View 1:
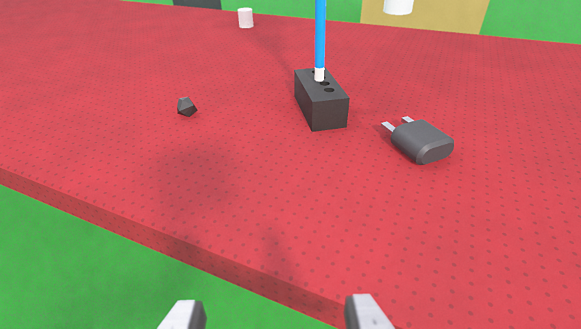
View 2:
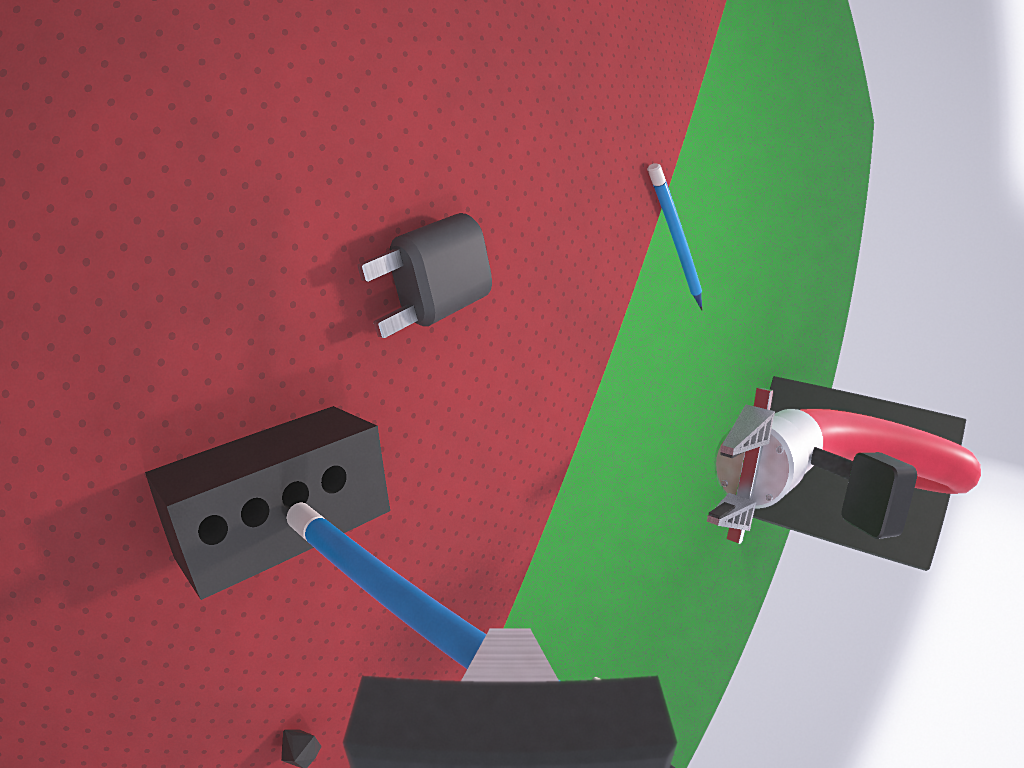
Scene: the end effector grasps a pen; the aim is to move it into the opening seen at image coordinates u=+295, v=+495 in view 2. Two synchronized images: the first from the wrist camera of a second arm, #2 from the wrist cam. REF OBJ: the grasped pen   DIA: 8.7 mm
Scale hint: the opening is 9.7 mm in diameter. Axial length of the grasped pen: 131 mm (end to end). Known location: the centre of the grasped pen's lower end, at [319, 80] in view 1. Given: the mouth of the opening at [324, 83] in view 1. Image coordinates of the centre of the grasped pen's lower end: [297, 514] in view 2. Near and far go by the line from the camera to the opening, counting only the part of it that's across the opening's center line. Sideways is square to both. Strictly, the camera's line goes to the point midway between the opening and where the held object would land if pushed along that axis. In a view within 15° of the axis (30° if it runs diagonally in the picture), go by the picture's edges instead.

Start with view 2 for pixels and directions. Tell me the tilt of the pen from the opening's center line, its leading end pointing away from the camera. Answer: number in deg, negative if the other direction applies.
-1
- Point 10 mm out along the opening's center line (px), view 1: [325, 73]
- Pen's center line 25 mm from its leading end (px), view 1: [319, 53]
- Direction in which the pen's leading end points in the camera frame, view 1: [0.04, 0.79, 0.61]
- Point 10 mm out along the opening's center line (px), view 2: [310, 507]
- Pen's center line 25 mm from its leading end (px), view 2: [338, 548]
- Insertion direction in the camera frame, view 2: [-0.73, -0.20, 0.65]
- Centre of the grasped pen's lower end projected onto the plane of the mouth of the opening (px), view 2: [293, 511]
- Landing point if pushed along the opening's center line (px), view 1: [319, 83]
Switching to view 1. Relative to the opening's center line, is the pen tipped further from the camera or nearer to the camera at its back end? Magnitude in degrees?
0 deg
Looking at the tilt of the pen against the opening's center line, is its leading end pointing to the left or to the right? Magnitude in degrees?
1 deg right
